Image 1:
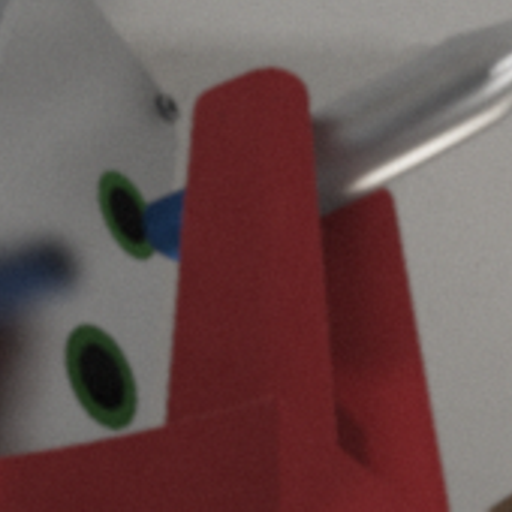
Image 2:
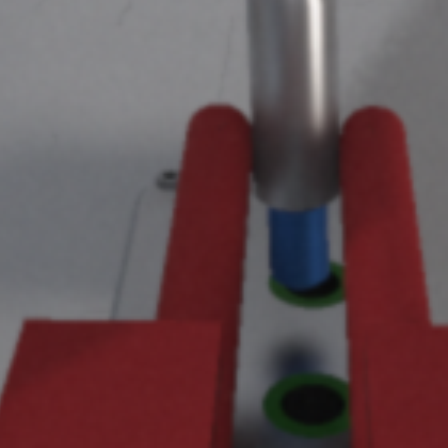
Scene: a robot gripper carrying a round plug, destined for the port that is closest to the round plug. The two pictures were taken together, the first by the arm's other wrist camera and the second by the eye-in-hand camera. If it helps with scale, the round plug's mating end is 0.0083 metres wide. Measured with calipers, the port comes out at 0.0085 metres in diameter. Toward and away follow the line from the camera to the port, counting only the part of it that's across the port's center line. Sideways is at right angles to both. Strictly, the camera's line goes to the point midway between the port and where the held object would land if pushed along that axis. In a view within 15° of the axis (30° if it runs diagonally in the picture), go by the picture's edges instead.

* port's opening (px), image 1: x=127, y=215
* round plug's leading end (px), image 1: x=156, y=235
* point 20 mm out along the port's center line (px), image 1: x=266, y=163
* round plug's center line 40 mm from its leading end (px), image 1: x=459, y=88
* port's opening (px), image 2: x=312, y=282
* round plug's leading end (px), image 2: x=299, y=278
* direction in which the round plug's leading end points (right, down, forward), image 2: [0.02, 0.91, 0.41]
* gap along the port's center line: 6.3 mm
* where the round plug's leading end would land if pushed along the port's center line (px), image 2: x=299, y=315
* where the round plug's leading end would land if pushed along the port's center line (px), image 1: x=111, y=249
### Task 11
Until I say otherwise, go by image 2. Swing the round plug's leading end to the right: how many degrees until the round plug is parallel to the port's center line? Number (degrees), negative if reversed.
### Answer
-2
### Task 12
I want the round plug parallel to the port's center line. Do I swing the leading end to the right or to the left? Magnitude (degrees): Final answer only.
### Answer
left, 2 degrees
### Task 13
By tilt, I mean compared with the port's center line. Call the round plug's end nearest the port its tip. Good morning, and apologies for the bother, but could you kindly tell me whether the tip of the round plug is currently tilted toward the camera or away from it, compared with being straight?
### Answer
Toward
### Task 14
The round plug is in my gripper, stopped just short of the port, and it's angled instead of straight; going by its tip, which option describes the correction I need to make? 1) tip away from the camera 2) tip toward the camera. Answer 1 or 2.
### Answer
1
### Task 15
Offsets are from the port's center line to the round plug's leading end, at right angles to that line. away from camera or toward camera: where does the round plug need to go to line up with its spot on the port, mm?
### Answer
away from camera, 8.4 mm
